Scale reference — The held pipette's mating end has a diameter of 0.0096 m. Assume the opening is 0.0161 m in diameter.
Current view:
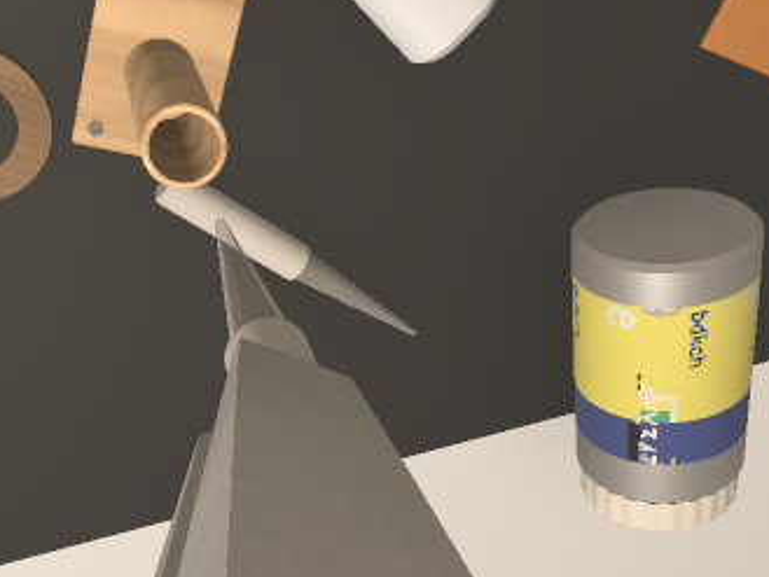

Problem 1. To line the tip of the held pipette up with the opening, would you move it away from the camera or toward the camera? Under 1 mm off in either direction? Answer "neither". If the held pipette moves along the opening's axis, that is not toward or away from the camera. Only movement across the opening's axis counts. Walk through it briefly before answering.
Leading end at (220, 222), opening at (184, 148)
Gap along the axis ≈ 53.5 mm
Pushed straight in, it lands at (187, 130)
Its miss has a component of 15.5 px toward the camera
Scale that way ≈ 4.42 px/mm
Offset = 15.5 / 4.42 = 3.5 mm
Answer: away
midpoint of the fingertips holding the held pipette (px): (271, 408)
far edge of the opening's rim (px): (195, 180)
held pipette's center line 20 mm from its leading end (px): (236, 269)
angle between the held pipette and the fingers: 13°
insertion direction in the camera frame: [-0.21, -0.52, 0.83]
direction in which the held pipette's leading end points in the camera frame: [-0.21, -0.52, 0.83]
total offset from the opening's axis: 4.0 mm
